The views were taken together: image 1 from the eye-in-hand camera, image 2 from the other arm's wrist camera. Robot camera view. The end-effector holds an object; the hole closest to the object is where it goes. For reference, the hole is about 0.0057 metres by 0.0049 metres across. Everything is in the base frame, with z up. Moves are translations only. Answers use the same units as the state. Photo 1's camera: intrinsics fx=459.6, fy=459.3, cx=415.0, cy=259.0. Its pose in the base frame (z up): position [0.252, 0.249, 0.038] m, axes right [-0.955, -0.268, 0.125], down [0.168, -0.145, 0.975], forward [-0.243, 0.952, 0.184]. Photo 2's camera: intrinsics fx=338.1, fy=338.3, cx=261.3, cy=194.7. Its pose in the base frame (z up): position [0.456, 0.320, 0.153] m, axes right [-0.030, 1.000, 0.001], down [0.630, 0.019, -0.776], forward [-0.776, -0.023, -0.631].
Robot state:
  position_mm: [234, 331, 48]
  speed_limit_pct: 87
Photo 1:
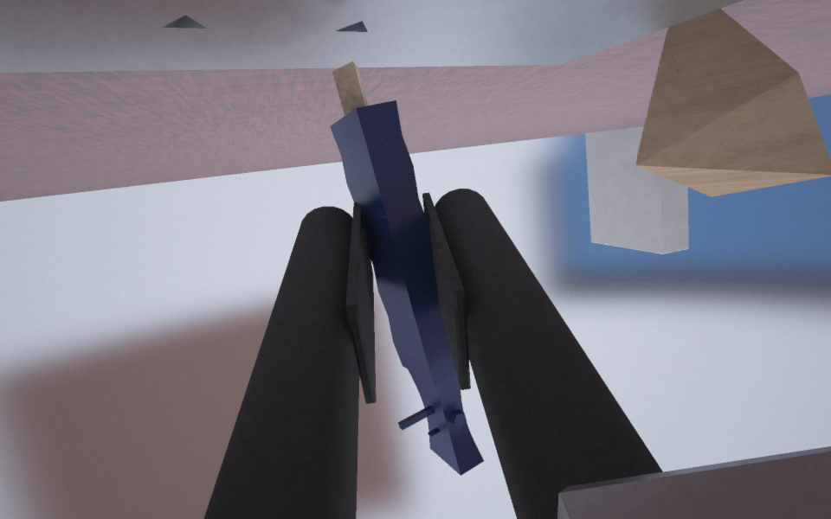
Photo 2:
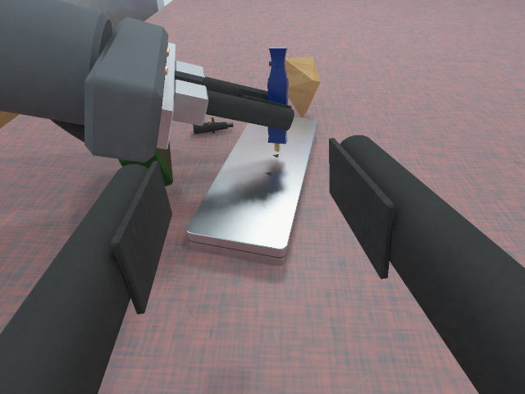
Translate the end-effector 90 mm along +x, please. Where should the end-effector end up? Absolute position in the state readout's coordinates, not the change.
[324, 331, 48]
